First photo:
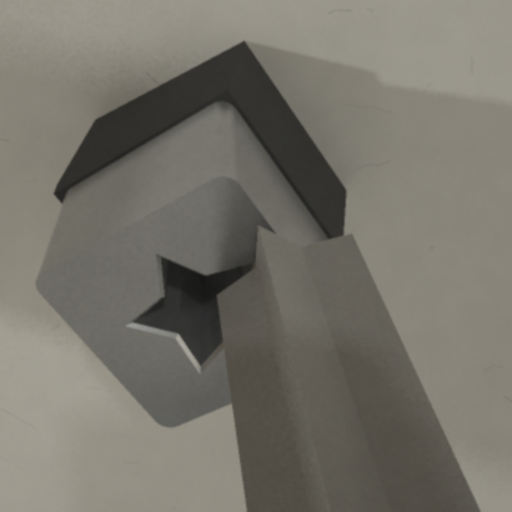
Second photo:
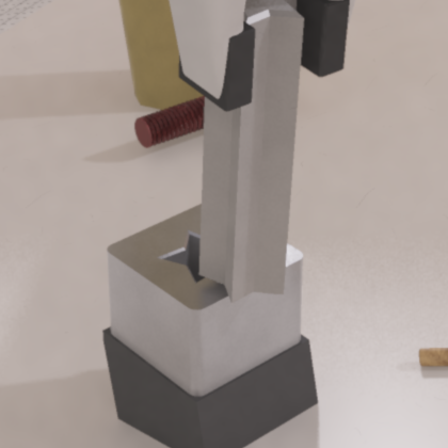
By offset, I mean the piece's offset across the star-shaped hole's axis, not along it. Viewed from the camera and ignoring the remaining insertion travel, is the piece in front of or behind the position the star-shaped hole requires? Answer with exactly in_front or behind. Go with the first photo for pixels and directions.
in_front

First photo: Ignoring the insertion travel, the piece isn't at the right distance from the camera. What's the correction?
Move it farther from the camera.

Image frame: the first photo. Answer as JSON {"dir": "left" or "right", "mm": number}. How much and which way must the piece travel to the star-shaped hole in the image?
{"dir": "left", "mm": 15}

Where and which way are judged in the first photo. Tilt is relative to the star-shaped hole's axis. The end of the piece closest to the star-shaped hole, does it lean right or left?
It leans left.

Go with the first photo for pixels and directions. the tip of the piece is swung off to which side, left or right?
left

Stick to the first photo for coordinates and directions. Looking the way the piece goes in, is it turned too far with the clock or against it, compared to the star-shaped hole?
With it

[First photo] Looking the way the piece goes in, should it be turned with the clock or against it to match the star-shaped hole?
Against it

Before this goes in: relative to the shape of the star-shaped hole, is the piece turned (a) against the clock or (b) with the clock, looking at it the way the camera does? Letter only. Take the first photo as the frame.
b
